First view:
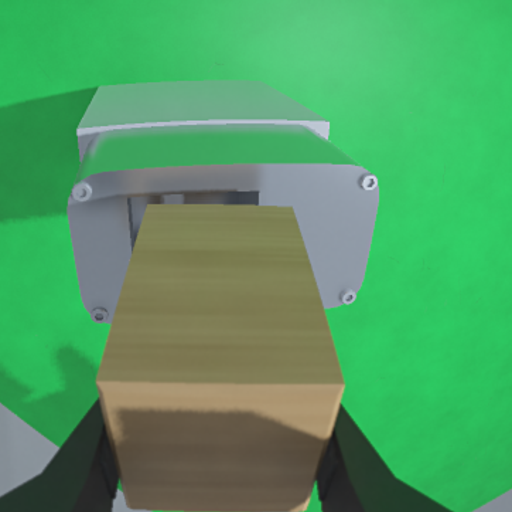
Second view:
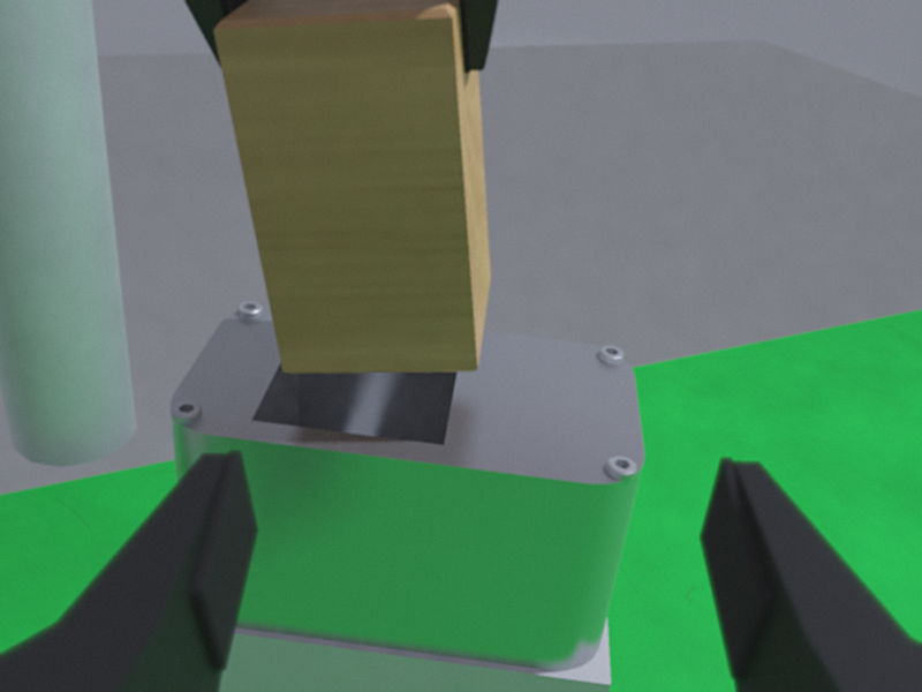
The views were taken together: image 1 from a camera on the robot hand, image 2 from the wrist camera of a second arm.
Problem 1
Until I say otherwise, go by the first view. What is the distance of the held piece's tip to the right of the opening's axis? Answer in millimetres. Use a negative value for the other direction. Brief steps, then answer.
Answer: Tip at (218, 264), opening at (194, 251)
Gap along the axis ≈ 13.9 mm
Pushed straight in, it lands at (212, 243)
Its miss has a component of 19.0 px to the right
Scale that way ≈ 3.06 px/mm
Offset = 19.0 / 3.06 = 6.2 mm
Final answer: 6.2

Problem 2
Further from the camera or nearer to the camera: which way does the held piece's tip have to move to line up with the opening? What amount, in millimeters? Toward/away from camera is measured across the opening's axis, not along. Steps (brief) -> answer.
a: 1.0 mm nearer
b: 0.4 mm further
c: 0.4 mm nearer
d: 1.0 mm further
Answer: The first view: tip at (218, 264), opening at (194, 251)
The second view: tip at (394, 325), opening at (365, 380)
Let g be the gap along the axis, d the offset away from the first view's camera, and s the offset to the right in the first view
s ≈ 6.2 mm
In the first view it looks 5.5 mm out along the axis: 0.48 g + 0.88 d - 0.04 s = 5.5
In the second view it looks 12.5 mm out along the axis: 0.84 g - 0.55 d + 0.04 s = 12.5
Solving: g = 13.9 mm, d = -1.0 mm
Final answer: d

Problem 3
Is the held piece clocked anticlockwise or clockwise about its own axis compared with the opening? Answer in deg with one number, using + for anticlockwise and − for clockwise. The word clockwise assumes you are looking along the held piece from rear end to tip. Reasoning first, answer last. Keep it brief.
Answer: Across its tip, its midline runs from (155, 264) to (281, 265)
Matched to the opening, that would run from (155, 263) to (281, 265)
So it's rolled about 0°
Final answer: 0

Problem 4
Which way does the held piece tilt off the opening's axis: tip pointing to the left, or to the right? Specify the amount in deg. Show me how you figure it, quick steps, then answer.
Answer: Tip at (218, 264)
50 mm back along its center line: (218, 383)
If it were straight, that would be at (254, 378)
The difference has a component of 35.9 px to the left
At about 4.57 px/mm, that's 35.9 / 4.57 = 7.9 mm
Its rear end leans asin(7.9 / 50) = 9° that way, so its tip points to the right
Final answer: 9° right
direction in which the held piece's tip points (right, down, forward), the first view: [0.02, -0.65, 0.76]
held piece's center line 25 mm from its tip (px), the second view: (382, 223)
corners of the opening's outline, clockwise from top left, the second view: (298, 326), (461, 346), (443, 445), (251, 420)
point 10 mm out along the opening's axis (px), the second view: (366, 343)
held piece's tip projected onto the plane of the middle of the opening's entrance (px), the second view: (391, 377)
